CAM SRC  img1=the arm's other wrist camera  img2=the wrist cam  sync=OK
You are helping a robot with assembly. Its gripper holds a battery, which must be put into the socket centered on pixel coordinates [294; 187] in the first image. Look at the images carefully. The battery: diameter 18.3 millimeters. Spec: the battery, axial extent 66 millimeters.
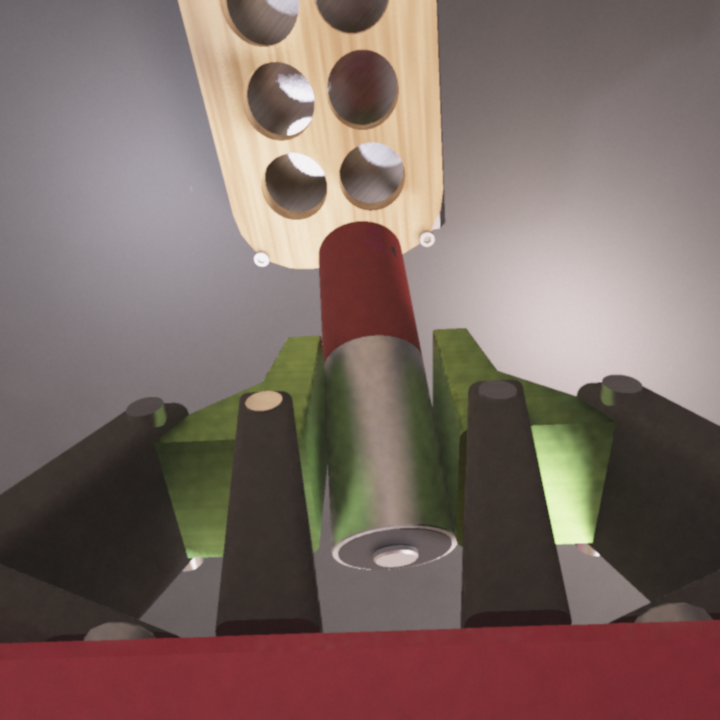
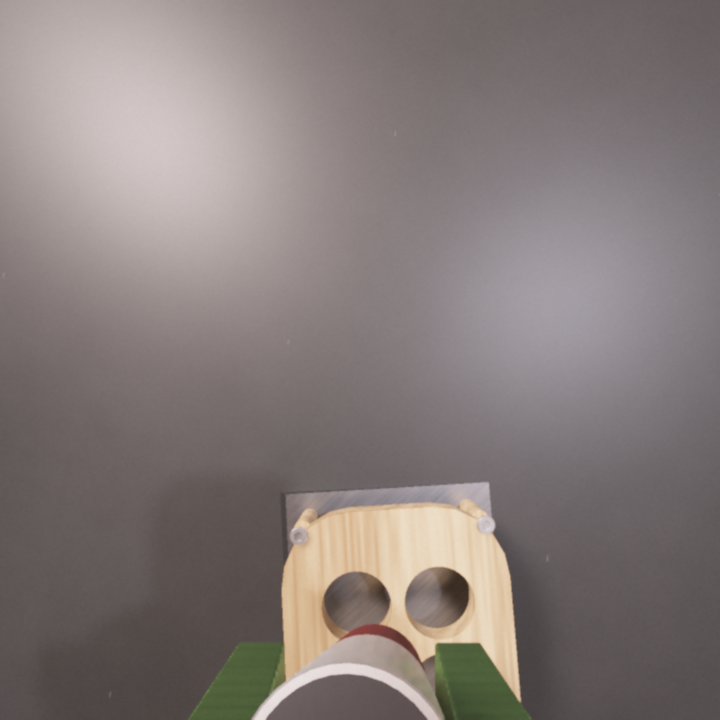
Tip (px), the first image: (359, 254)
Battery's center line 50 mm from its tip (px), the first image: (384, 457)
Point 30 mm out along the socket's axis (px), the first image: (283, 222)
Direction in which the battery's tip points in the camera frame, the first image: [-0.08, -0.78, 0.62]
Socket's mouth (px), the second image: (439, 602)
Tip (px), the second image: (375, 678)
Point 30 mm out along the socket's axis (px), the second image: (458, 651)
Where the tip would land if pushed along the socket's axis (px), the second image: (372, 593)
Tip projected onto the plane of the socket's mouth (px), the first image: (357, 192)

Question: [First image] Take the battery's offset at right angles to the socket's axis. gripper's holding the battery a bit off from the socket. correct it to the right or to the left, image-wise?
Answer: to the left

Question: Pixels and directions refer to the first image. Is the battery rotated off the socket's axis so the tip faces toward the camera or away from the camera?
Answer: Toward

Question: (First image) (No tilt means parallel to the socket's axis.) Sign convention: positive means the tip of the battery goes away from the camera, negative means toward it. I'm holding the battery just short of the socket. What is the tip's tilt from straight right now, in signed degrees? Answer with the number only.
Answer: -17

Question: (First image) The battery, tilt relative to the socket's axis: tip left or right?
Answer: Left

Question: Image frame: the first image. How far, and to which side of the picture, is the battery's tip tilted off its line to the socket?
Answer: 7° to the left

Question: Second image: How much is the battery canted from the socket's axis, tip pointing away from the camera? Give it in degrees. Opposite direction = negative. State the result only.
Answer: 18

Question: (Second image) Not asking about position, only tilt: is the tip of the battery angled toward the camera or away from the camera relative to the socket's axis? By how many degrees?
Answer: Away, 18°
